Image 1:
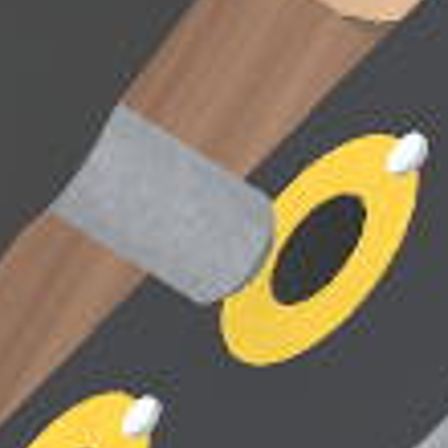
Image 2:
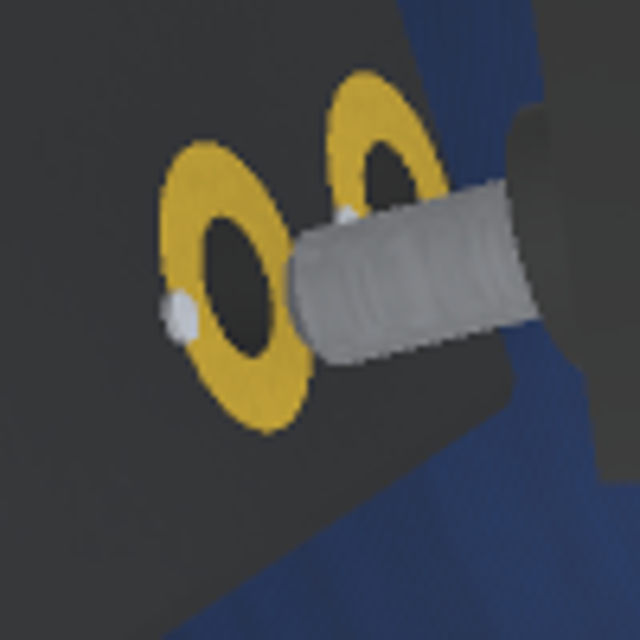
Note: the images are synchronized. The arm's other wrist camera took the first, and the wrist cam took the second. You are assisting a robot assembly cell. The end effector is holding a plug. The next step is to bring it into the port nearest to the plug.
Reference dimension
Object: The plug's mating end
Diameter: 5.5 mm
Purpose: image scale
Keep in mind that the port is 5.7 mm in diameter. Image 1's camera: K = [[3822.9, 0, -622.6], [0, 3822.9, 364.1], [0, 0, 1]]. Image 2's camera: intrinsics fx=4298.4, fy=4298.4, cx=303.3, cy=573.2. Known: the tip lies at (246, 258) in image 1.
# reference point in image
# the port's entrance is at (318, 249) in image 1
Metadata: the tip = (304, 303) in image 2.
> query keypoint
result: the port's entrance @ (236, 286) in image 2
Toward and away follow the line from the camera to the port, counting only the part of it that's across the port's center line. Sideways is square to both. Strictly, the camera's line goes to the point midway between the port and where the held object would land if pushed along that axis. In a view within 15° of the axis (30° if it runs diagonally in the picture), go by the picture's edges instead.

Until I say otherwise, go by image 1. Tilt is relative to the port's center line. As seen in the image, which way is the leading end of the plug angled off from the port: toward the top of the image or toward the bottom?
top
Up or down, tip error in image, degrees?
Up 3°
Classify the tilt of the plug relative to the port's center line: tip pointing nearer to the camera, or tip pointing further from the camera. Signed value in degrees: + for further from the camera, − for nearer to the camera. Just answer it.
-2
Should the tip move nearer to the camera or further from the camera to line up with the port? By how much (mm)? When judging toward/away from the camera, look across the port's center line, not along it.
Nearer, 2.4 mm
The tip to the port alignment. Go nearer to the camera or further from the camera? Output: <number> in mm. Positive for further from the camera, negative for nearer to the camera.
-2.4
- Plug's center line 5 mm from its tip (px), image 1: (156, 202)
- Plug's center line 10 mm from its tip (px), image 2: (536, 244)
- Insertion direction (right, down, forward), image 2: [-0.87, 0.21, 0.45]
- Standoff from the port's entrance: 1.3 mm
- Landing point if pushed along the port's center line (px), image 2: (276, 311)
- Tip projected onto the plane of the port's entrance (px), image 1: (267, 273)
